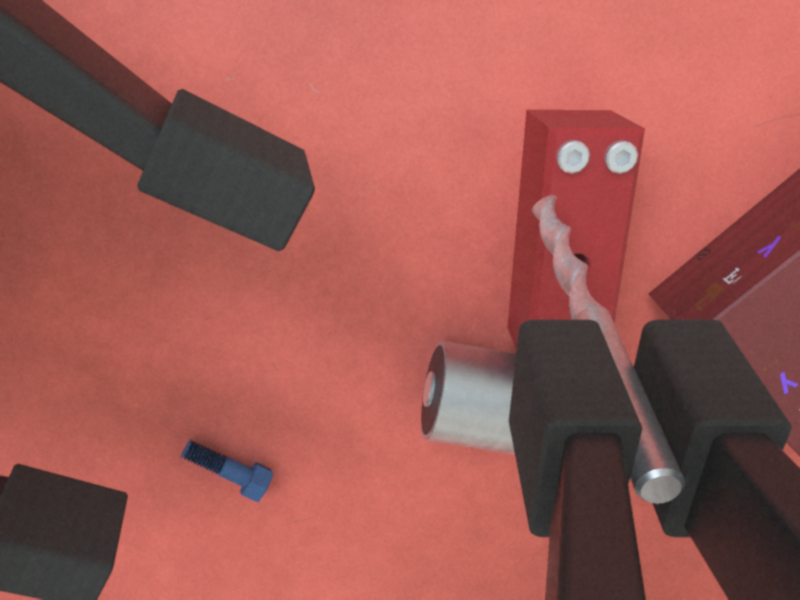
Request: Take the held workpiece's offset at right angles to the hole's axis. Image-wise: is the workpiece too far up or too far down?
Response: Too far up
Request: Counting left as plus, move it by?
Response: -10.4 mm
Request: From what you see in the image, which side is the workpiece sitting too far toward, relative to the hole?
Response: The left
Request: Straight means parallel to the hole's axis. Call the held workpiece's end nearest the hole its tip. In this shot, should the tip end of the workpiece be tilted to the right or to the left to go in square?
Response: It should be tilted to the left.
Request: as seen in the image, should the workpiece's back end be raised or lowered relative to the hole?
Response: it should be raised.
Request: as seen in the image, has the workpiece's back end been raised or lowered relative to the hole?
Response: it's been lowered.
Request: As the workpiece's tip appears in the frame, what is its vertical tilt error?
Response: Tip tilted up
